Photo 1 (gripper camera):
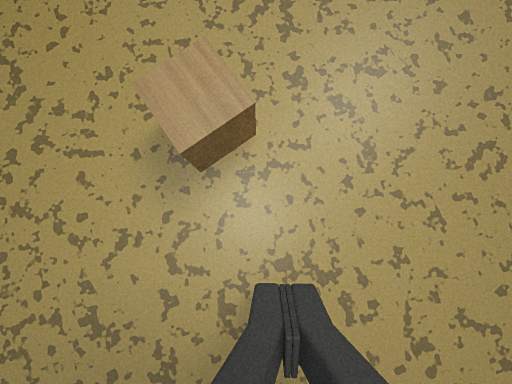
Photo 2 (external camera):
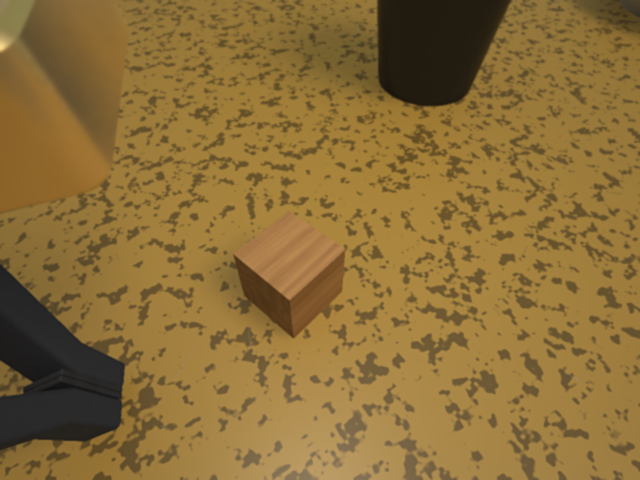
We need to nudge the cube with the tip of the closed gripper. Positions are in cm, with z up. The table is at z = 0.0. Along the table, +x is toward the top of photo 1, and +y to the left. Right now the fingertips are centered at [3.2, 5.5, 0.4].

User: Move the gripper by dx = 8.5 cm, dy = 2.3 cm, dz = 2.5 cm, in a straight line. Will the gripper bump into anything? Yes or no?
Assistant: Yes

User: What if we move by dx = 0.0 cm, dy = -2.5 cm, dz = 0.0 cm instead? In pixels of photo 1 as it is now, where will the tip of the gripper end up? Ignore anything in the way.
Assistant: [346, 301]
